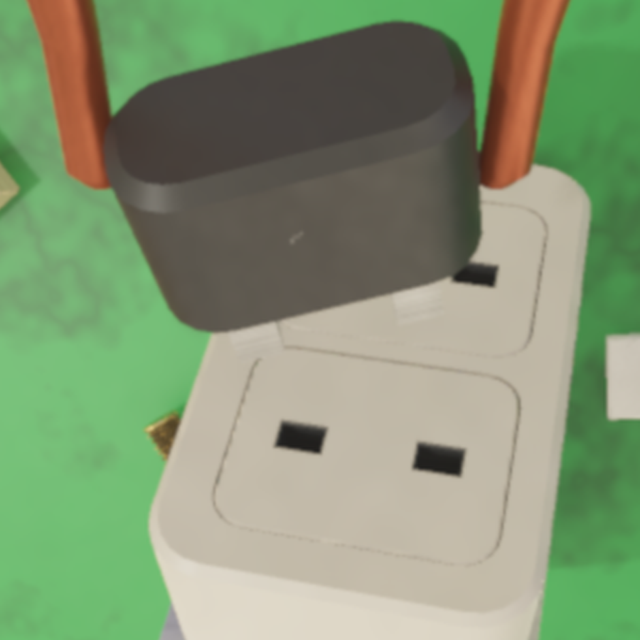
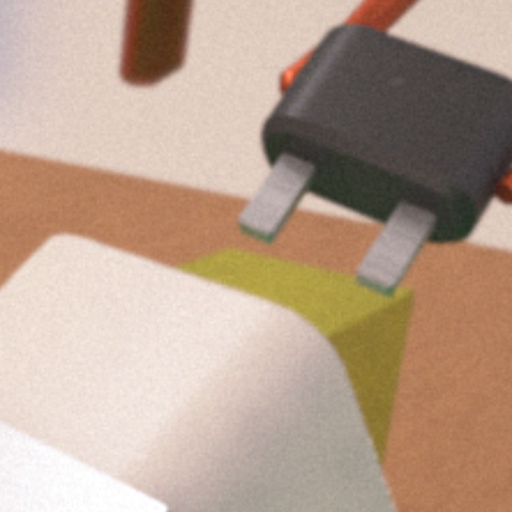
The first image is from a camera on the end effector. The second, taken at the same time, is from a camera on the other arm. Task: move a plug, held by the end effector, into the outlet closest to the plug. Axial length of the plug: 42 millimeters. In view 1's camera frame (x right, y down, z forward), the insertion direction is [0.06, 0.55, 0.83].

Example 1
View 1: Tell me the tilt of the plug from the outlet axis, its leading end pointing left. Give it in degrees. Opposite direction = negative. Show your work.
Leading end at (339, 329)
30 mm back along its center line: (301, 179)
If it were straight, that would be at (331, 161)
The difference has a component of 30.6 px left
At about 8.77 px/mm, that's 30.6 / 8.77 = 3.5 mm
Its rear end leans asin(3.5 / 30) = 7° that way, so its leading end points right
So: -7

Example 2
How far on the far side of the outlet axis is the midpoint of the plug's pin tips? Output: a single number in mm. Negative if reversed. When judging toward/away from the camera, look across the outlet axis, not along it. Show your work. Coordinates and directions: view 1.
View 1: leading end at (339, 329), outlet at (369, 447)
View 2: leading end at (312, 259), outlet at (226, 380)
Let g be the gap along the axis, d the offset away from view 1's camera, and s the offset to the right in view 1
s ≈ -3.9 mm
In view 1 it looks 16.2 mm out along the axis: 0.55 g + 0.83 d + 0.02 s = 16.2
In view 2 it looks 24.5 mm out along the axis: 0.92 g - 0.35 d + 0.19 s = 24.5
Solving: g = 27.9 mm, d = 1.1 mm
So: 1.1

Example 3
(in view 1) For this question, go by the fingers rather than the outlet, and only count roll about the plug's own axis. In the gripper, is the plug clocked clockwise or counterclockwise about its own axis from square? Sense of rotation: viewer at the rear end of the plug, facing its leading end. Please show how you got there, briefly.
Across its leading end, its midline runs from (239, 353) to (440, 305)
Square in the fingers, that would run from (238, 339) to (443, 318)
So it's rolled about 9° counterclockwise
So: counterclockwise

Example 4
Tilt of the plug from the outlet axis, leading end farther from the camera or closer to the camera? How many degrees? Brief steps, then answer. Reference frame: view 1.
If it were straight, the plug would be seen about 40° from end-on
It's seen about 36° from end-on
Its rear end leans 40 - 36 = 4° closer to the camera, so its leading end points farther from the camera
So: farther, 4°

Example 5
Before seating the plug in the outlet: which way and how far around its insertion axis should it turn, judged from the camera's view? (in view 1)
clockwise 22°

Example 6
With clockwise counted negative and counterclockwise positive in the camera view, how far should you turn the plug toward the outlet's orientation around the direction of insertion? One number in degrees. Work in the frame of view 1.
-22°
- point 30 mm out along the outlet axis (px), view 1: (367, 324)
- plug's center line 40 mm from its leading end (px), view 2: (424, 87)
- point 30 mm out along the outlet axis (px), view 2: (338, 255)
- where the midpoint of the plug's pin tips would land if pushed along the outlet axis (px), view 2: (208, 373)
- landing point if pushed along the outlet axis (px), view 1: (344, 442)

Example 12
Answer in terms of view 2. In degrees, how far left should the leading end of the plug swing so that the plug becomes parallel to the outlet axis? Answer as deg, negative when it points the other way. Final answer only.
8

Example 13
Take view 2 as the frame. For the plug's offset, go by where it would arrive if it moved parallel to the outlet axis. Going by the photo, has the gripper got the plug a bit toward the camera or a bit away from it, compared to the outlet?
A bit away from the camera, 2.8 mm.

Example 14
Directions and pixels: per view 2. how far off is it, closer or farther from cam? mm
farther, 2.8 mm
